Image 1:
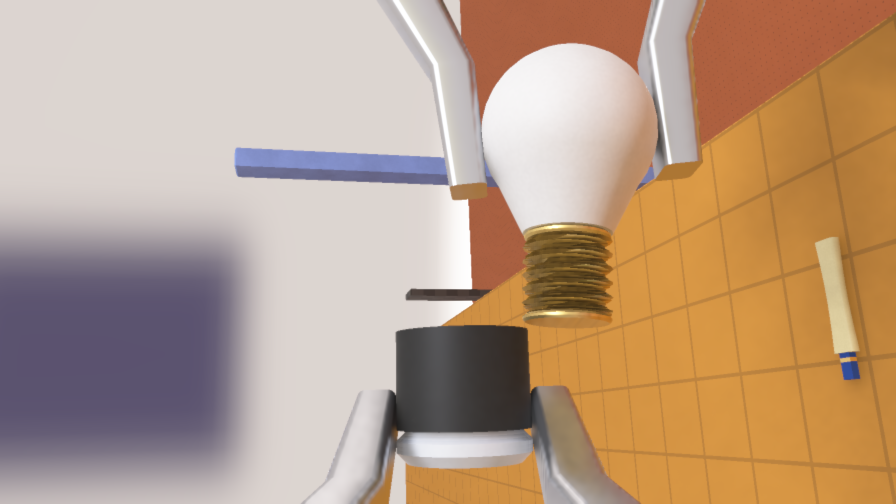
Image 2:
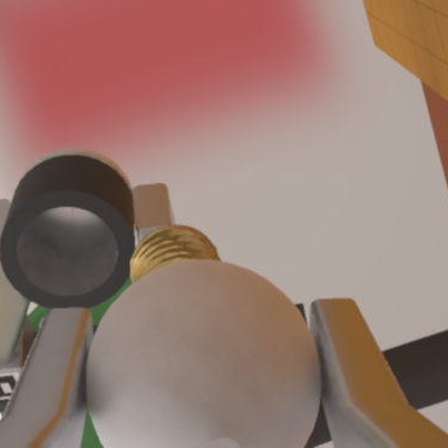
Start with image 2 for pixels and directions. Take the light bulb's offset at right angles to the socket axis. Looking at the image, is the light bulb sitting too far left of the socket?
No

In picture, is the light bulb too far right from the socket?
Yes

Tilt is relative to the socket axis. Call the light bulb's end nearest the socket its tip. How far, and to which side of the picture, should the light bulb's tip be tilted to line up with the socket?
3.5° to the right

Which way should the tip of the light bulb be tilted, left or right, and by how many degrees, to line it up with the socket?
Right, 3.5 degrees

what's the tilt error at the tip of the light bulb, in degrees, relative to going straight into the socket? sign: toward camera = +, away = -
-2.4°

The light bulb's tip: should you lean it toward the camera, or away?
toward

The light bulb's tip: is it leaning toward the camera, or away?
away

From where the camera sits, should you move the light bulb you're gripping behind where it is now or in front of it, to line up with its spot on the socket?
In front
